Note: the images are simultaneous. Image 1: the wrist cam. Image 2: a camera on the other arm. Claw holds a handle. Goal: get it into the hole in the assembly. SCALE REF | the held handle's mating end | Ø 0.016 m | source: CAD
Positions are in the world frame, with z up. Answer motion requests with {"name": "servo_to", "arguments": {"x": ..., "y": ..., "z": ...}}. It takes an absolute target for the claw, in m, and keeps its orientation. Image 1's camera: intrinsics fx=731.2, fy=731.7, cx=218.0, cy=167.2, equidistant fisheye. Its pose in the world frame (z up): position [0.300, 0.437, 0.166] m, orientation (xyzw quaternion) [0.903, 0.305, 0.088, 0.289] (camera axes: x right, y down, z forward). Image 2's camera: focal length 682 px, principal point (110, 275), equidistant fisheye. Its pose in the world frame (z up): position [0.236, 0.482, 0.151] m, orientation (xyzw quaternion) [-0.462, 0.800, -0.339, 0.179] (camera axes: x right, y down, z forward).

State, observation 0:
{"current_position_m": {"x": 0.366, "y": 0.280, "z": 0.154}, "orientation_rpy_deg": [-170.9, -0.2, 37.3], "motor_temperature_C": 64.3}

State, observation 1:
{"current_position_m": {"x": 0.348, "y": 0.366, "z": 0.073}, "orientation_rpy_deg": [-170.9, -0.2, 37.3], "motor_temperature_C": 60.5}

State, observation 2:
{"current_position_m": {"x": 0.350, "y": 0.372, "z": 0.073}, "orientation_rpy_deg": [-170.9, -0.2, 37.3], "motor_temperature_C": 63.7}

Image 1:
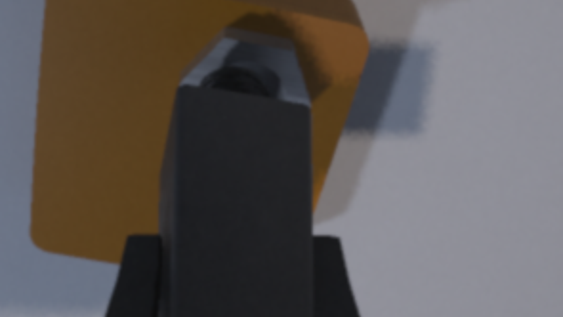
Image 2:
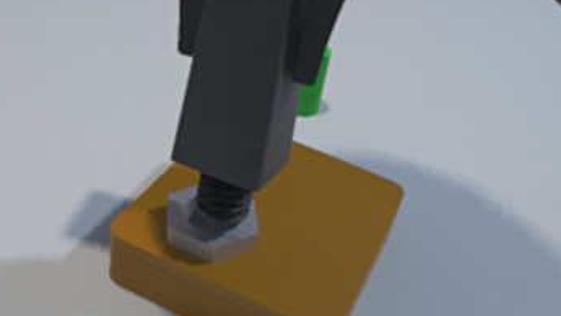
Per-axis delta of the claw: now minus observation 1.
{"x": 0.002, "y": 0.006, "z": 0.000}
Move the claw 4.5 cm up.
{"name": "servo_to", "arguments": {"x": 0.350, "y": 0.372, "z": 0.118}}
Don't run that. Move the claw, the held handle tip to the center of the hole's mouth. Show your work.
Now at {"x": 0.350, "y": 0.372, "z": 0.073}
Move by {"x": 0.004, "y": -0.001, "z": -0.005}
x: 0.350 + 0.004 = 0.354
y: 0.372 - 0.001 = 0.371
z: 0.073 - 0.005 = 0.068
Answer: {"name": "servo_to", "arguments": {"x": 0.354, "y": 0.371, "z": 0.068}}
